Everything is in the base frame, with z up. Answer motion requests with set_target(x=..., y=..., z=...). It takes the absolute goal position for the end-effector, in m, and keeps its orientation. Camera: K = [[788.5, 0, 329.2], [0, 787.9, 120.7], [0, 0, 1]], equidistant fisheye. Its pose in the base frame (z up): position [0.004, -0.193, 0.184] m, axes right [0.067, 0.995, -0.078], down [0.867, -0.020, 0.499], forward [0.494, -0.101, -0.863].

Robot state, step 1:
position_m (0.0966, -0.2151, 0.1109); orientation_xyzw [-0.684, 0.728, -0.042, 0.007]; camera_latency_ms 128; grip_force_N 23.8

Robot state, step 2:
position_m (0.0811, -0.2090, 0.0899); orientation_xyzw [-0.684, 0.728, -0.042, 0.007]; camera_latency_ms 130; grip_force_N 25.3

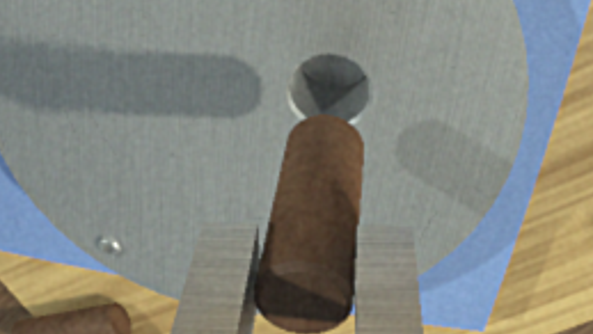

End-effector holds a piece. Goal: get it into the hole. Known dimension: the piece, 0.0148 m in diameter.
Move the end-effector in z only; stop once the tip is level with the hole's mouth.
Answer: set_target(x=0.0811, y=-0.2090, z=0.0682)
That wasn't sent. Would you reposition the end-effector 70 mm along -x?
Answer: set_target(x=0.0111, y=-0.2090, z=0.0899)
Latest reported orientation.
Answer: [-0.684, 0.728, -0.042, 0.007]
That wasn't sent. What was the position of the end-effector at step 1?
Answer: (0.0966, -0.2151, 0.1109)
